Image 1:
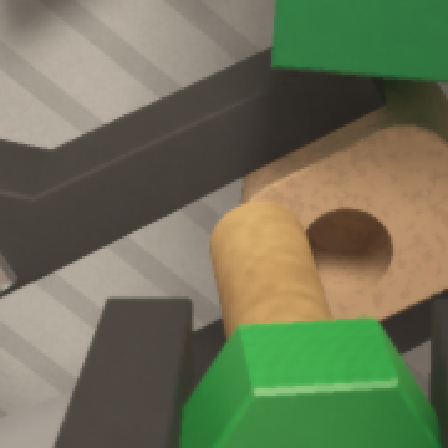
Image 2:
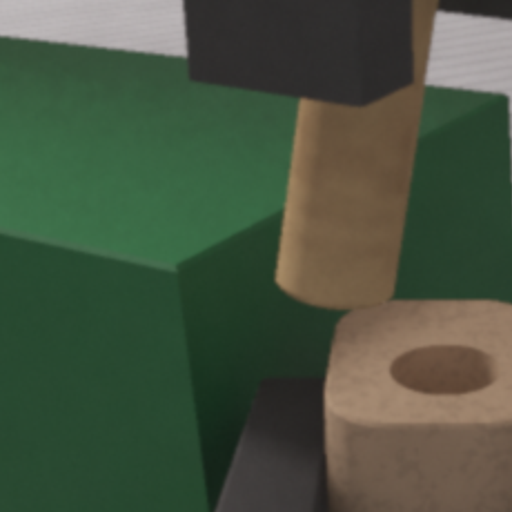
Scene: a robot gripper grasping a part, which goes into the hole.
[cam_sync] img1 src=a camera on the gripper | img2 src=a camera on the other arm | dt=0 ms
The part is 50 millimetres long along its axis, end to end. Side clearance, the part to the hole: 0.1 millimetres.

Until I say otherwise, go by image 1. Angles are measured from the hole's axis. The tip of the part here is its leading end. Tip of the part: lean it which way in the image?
Right

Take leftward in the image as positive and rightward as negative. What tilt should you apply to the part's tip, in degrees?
-9°

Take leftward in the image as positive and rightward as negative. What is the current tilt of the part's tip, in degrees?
9°

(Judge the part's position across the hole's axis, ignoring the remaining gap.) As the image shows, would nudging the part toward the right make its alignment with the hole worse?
No

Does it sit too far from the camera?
No.

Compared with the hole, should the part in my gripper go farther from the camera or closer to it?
It should go farther from the camera.

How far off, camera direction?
6.8 mm too close to the camera.

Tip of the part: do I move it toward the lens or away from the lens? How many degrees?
Away from the lens, 5°

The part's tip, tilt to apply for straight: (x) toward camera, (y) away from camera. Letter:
y
